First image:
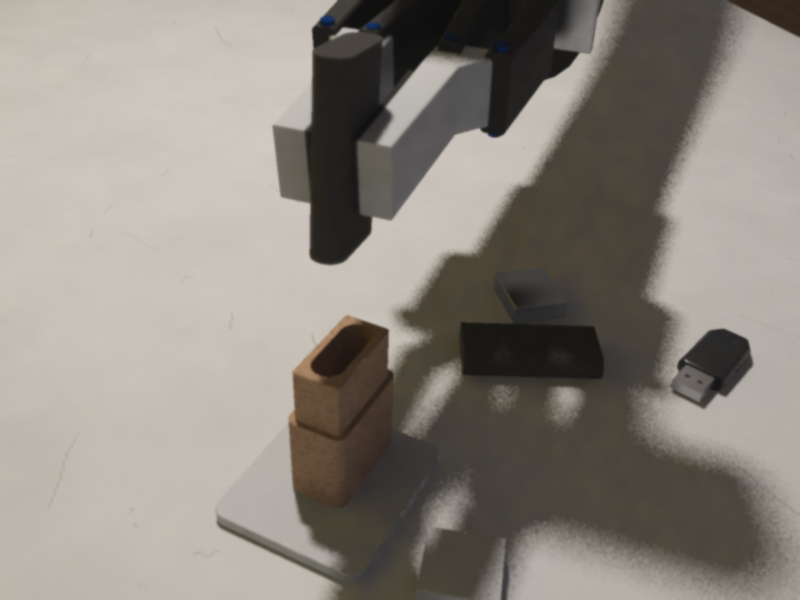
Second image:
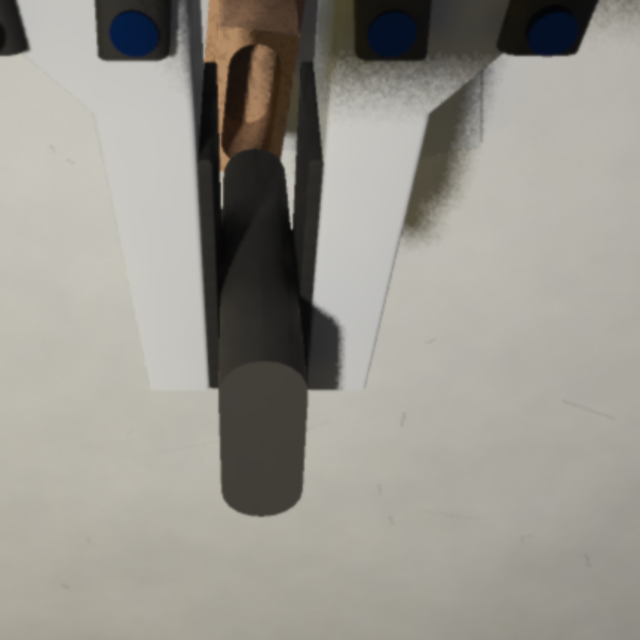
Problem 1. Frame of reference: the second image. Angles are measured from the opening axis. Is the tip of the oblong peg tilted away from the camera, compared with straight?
Yes

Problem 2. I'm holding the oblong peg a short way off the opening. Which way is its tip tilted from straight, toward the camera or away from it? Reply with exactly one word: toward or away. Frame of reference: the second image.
away

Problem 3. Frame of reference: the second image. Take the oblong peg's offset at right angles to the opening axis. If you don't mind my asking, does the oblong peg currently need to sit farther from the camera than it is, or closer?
closer

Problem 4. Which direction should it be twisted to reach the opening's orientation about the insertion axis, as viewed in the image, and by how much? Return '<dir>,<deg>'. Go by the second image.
clockwise,6

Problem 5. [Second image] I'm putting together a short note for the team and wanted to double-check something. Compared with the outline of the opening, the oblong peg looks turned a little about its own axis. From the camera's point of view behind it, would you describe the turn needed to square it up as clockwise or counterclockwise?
Clockwise
